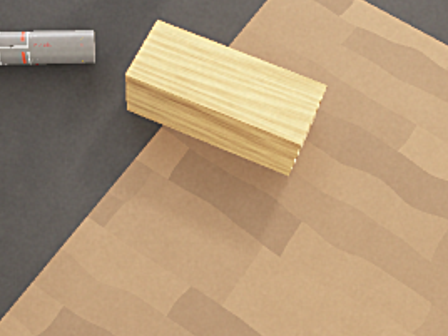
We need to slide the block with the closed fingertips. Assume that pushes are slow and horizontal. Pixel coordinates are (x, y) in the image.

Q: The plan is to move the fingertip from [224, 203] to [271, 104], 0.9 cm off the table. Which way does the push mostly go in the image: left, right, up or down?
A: up

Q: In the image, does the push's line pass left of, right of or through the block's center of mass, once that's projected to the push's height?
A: Right of it

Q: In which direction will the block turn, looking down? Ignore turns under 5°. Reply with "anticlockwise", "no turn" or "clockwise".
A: anticlockwise
